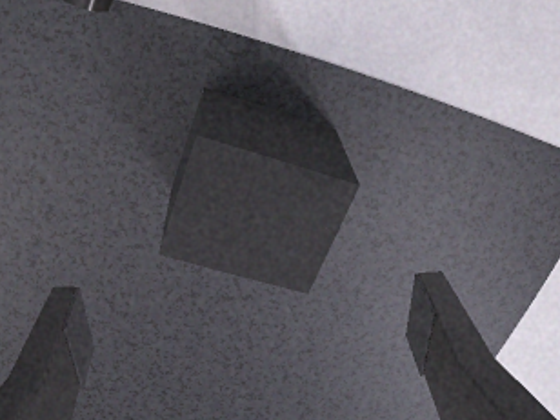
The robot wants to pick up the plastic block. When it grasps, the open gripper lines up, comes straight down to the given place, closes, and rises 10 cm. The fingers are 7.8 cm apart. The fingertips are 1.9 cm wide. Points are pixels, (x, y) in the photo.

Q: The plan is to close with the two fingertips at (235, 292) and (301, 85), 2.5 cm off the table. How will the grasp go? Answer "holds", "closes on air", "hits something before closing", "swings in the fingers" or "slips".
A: holds
